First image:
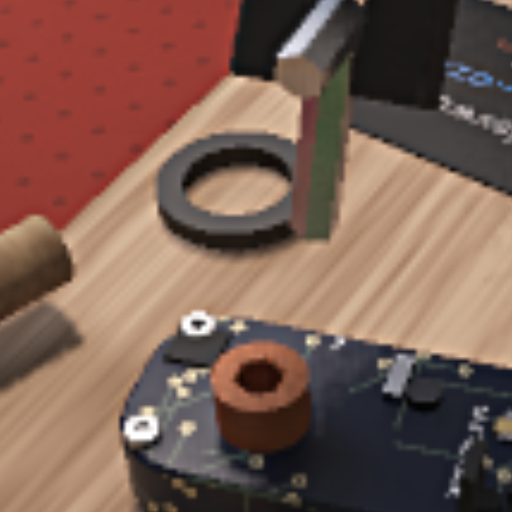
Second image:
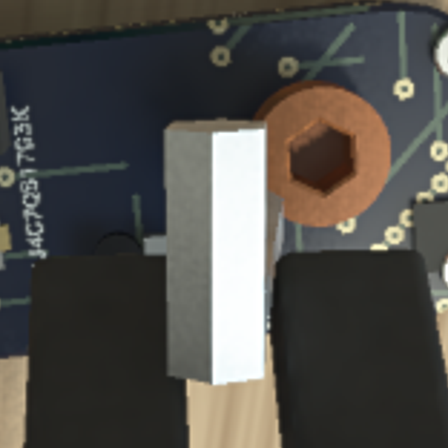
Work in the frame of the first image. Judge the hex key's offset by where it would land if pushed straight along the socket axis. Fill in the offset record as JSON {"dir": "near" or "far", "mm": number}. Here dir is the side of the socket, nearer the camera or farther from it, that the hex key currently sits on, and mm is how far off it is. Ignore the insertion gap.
{"dir": "near", "mm": 3.2}
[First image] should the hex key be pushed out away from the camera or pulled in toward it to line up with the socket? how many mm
pushed out away from the camera, 3.2 mm
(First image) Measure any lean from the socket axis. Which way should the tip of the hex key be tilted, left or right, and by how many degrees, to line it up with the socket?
Right, 6.6 degrees
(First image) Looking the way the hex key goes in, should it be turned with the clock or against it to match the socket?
Against it
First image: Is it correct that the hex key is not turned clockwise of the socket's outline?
No
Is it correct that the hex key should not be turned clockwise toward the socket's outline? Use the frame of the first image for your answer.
Yes
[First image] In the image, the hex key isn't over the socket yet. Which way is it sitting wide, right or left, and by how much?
Right, 8.3 mm
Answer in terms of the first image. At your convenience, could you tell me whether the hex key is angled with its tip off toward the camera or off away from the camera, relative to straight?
Away
